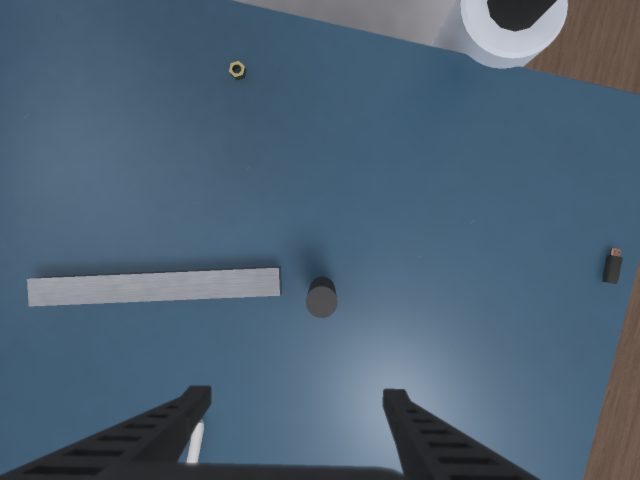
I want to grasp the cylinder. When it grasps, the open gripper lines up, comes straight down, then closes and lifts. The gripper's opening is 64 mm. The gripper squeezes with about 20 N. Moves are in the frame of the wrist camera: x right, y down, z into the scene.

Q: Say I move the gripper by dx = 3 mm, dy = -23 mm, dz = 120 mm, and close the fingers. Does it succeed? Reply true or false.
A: false
